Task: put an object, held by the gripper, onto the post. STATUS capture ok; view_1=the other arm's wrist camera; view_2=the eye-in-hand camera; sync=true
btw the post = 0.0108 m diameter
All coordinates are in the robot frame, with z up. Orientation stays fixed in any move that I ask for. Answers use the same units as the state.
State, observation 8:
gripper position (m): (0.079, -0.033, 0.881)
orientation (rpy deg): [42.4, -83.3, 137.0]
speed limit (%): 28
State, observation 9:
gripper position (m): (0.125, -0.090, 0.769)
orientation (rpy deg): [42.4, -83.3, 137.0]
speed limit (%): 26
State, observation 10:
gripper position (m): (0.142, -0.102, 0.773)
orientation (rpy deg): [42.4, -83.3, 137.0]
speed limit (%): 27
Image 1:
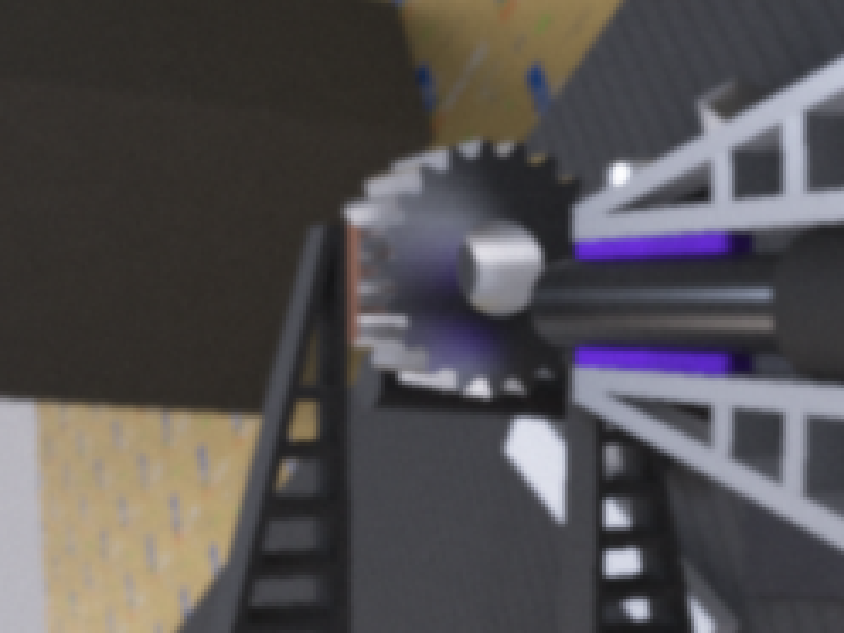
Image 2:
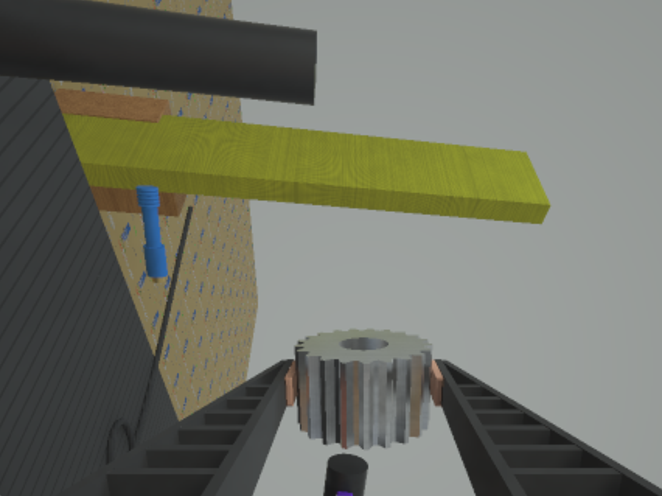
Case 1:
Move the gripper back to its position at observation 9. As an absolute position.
(0.125, -0.090, 0.769)

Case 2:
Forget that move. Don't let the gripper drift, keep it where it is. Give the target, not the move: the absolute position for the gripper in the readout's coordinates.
(0.142, -0.102, 0.773)
